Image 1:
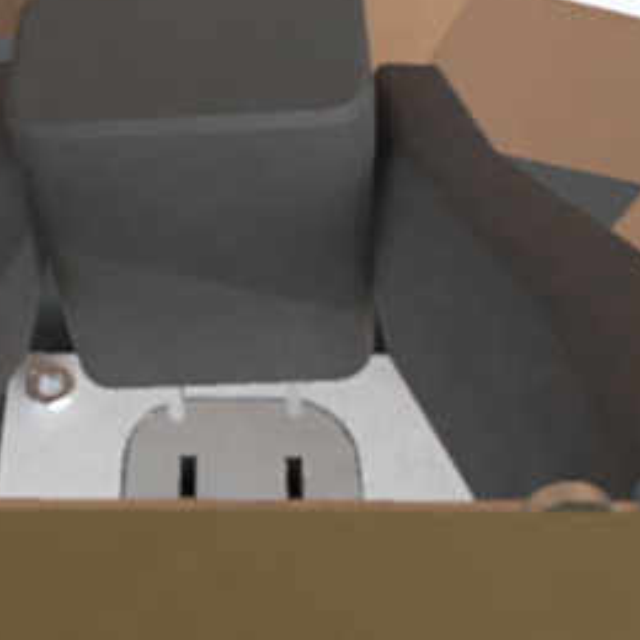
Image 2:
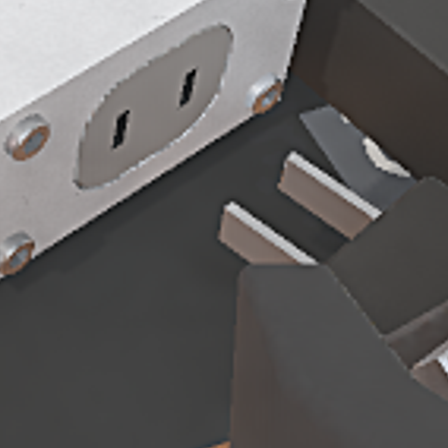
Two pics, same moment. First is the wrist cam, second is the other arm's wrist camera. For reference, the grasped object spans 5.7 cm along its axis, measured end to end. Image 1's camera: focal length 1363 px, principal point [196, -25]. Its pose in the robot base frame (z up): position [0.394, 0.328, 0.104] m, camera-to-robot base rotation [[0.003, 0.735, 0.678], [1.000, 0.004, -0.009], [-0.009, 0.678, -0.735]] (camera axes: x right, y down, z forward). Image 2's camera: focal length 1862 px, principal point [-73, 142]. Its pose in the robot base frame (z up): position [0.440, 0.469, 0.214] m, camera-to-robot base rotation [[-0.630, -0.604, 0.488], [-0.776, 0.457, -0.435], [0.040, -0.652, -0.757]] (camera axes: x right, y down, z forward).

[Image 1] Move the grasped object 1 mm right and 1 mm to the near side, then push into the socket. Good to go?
Not yet. Tilt the grasped object's tail end 5 deg right and 2 deg to the far side, pivoting on its tip. Then make that move, and slide it straight in.
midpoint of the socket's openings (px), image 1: [241, 483]
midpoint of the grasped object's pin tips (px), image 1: [236, 393]
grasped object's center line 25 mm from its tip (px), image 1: [218, 267]
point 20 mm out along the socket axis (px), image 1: [244, 394]
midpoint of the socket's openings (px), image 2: [154, 108]
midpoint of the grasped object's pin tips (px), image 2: [254, 194]
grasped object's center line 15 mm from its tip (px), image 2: [345, 258]
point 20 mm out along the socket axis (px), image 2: [259, 199]
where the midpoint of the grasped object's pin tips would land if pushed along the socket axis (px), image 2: [158, 111]
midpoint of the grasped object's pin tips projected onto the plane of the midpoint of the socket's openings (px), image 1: [233, 474]
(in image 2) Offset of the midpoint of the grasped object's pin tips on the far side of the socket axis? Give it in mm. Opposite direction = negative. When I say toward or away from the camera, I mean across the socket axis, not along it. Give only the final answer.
1
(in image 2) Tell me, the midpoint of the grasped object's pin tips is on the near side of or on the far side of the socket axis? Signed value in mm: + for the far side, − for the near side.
1
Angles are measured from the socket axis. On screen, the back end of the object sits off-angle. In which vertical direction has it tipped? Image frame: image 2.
Up
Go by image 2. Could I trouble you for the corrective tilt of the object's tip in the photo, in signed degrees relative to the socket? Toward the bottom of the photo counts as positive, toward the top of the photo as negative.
-5°
